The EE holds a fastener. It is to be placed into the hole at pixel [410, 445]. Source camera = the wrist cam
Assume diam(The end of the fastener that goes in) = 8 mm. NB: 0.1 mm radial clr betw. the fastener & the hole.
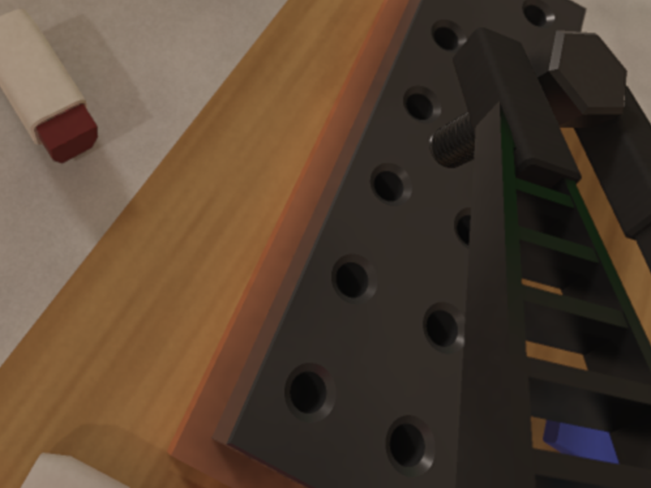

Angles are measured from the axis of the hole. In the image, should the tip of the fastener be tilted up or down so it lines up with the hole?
down
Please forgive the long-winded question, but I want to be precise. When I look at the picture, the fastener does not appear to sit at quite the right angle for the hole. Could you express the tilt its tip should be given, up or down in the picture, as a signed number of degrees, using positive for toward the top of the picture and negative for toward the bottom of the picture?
-4°
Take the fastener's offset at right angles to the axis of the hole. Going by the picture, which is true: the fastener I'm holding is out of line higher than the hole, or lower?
higher
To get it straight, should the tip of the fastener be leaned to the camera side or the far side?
Lean it 5° to the far side.
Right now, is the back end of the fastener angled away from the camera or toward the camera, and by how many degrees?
Away from the camera, 5 degrees
